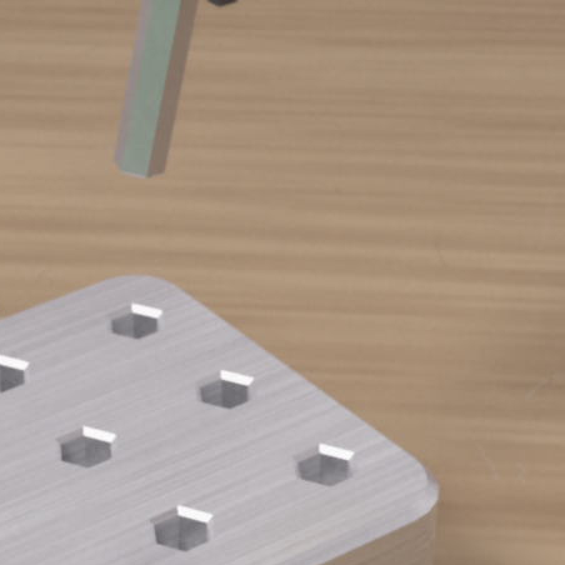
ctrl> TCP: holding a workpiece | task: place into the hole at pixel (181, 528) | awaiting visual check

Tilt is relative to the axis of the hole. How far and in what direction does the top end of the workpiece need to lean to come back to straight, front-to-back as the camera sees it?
8° toward the camera

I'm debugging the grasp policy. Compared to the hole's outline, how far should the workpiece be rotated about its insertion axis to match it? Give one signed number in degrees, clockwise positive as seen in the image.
12°

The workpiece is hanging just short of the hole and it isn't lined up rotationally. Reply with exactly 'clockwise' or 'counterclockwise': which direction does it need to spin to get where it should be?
clockwise

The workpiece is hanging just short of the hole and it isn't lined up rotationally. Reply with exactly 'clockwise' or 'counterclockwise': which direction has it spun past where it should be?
counterclockwise

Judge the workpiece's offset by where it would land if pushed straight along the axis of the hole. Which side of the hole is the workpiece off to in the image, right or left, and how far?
Left, 5 mm

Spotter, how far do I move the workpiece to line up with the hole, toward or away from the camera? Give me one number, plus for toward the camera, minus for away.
+36 mm

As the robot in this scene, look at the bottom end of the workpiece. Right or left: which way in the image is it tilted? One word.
left

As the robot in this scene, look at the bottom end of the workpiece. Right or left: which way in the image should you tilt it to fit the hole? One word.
right

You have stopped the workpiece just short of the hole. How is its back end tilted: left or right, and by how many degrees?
Right, 11°
